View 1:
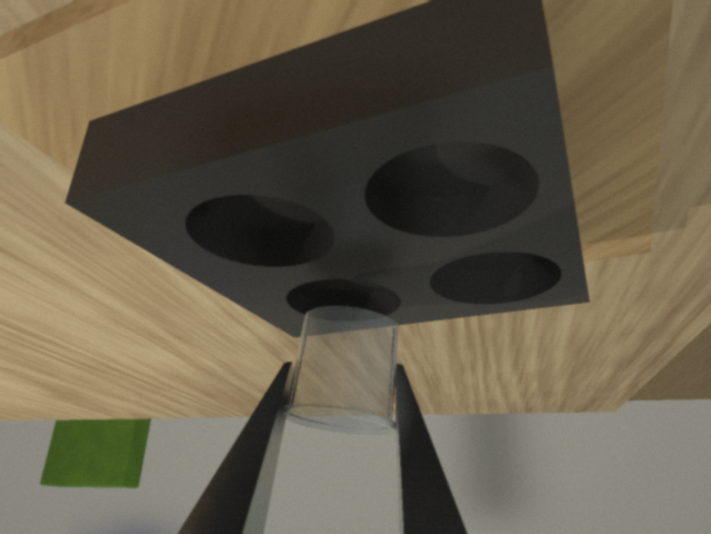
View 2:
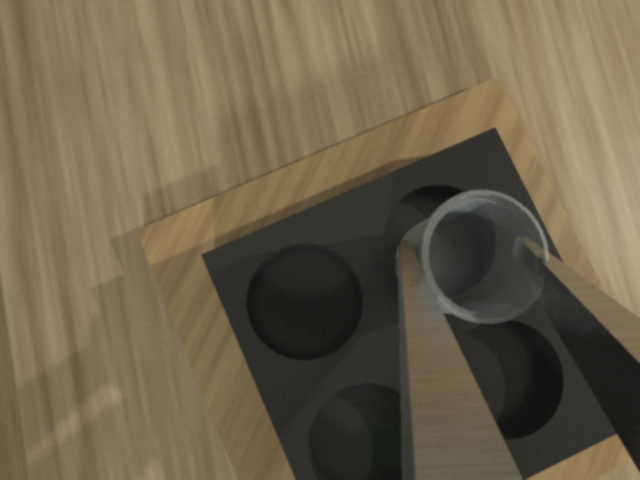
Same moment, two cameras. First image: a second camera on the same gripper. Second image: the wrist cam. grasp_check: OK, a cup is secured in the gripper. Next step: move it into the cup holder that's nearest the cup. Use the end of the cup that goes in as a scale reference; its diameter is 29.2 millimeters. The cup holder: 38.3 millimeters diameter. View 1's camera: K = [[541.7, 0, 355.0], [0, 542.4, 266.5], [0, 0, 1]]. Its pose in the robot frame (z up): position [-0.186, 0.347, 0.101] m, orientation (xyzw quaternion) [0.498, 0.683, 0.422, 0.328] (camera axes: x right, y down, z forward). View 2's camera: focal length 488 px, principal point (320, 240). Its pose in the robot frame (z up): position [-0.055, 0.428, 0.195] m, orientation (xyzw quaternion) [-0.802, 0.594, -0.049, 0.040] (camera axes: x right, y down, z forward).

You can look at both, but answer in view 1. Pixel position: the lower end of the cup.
(351, 323)
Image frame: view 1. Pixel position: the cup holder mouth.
(343, 302)
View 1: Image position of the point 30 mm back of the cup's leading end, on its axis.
(338, 422)
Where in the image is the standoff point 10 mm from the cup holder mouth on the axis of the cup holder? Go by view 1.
(342, 330)
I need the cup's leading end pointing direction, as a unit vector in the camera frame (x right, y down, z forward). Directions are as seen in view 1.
[0.13, -0.90, 0.42]
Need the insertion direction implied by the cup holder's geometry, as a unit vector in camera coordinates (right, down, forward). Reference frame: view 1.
[0.03, -0.90, 0.43]
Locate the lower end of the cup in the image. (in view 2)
(440, 265)
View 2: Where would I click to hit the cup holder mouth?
(440, 240)
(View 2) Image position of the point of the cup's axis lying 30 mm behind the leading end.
(485, 255)
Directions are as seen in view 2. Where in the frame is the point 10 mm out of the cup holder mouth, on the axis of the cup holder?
(448, 236)
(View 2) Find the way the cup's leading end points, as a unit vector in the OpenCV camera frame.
[-0.13, 0.13, 0.98]
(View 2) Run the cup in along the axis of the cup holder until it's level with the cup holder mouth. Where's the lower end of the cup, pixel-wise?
(431, 267)
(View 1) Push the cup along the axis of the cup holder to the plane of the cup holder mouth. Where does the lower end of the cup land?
(352, 291)
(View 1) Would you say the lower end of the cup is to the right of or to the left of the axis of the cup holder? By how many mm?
right, 2.9 mm
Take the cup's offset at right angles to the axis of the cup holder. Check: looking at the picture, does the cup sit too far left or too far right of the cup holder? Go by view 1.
Too far right
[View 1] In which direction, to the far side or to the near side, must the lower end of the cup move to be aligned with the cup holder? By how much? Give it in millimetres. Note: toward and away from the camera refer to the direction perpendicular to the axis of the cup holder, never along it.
far side, 9.3 mm
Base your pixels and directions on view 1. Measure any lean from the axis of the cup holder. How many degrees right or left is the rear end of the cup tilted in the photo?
6° left.
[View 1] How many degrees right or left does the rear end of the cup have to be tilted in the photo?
6° right.
